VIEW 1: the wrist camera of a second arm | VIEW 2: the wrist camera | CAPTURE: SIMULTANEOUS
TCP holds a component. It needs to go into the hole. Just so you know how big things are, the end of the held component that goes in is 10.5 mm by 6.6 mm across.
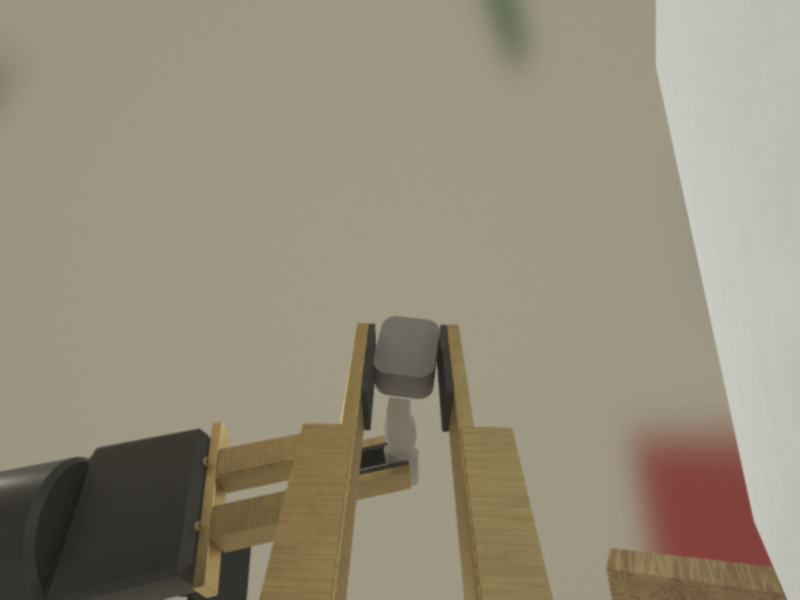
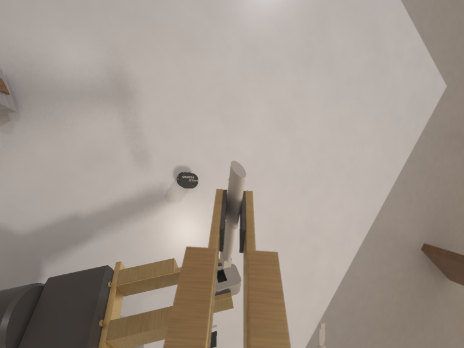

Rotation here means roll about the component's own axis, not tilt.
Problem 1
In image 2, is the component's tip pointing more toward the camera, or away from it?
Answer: away
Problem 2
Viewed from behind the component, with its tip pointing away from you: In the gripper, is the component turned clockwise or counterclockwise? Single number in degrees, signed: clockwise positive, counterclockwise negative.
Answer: -21
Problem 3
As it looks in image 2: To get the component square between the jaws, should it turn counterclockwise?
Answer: no
